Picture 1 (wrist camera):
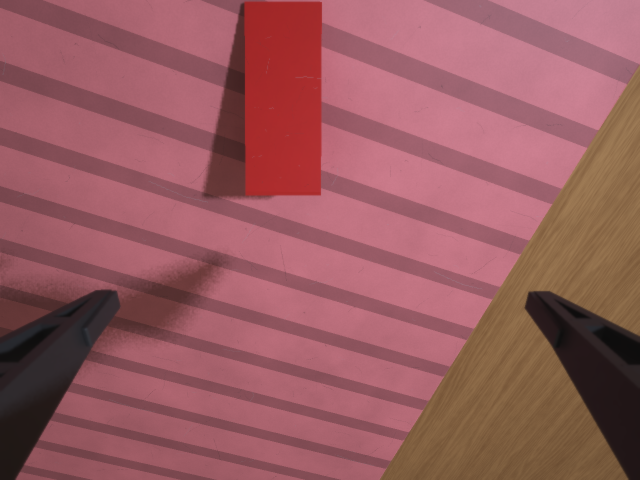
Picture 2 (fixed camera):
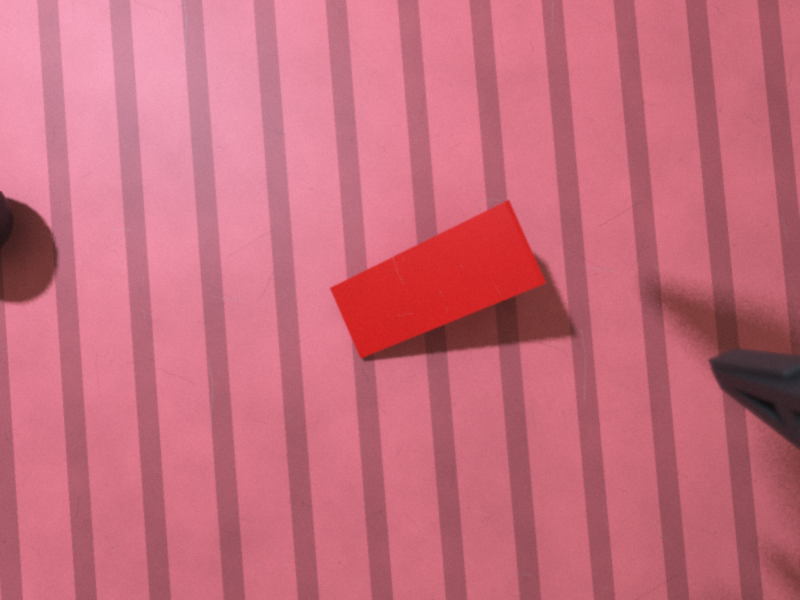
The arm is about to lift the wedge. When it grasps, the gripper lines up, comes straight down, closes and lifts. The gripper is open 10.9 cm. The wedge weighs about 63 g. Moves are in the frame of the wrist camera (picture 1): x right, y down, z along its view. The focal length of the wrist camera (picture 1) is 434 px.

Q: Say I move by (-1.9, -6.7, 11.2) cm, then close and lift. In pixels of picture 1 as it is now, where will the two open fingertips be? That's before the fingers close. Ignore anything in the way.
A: (180, 142) and (388, 142)

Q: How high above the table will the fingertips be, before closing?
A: 1.6 cm

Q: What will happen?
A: It's held firmly, and lifts cleanly.
